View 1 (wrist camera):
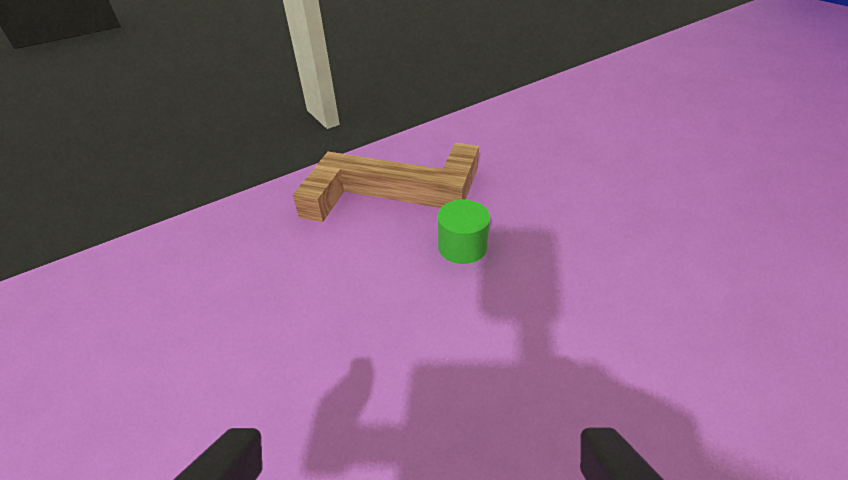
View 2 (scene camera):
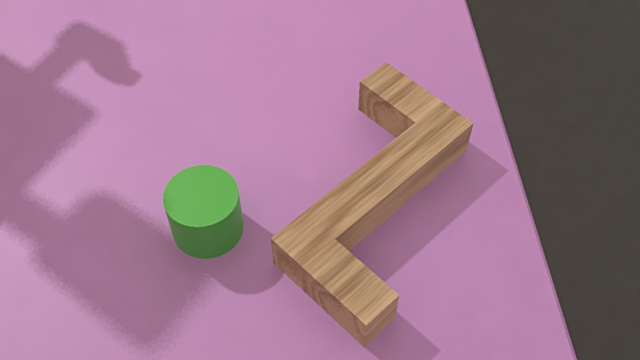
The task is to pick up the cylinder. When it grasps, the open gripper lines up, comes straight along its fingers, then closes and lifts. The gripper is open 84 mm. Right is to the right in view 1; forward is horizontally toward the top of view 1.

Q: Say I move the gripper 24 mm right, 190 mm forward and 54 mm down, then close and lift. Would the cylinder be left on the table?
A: Yes.

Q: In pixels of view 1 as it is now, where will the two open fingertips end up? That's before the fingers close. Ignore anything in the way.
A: (396, 185) and (527, 182)

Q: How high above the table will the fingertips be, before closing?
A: 39 mm

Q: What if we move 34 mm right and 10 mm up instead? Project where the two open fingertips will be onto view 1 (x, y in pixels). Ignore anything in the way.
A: (387, 434) and (728, 434)

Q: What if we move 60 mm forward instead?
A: (304, 281) and (538, 279)

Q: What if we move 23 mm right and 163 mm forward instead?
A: (386, 132) and (548, 129)

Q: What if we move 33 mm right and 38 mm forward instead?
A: (392, 331) and (654, 329)
